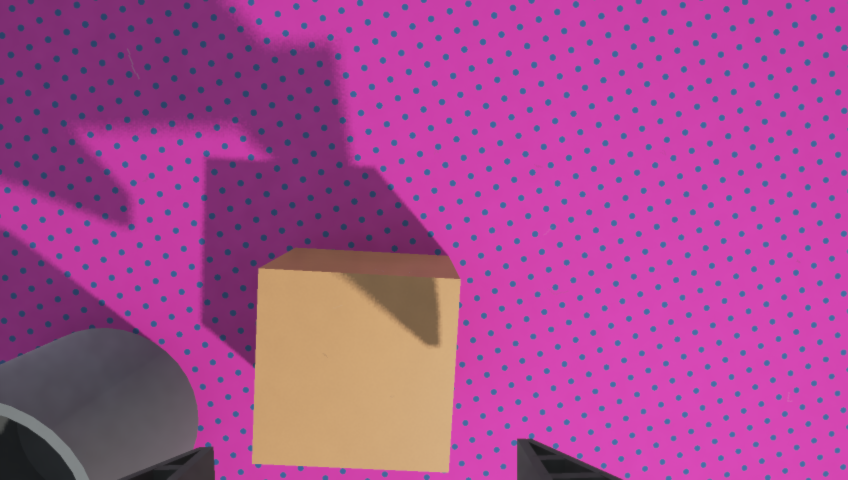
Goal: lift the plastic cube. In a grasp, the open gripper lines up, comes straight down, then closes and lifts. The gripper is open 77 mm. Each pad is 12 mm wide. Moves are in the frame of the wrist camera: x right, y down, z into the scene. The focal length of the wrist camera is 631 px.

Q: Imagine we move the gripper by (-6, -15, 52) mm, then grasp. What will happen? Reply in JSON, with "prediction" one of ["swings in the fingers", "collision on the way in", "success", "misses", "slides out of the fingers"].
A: {"prediction": "success"}

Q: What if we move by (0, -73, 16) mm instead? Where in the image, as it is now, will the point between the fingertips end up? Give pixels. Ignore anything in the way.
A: (371, 183)
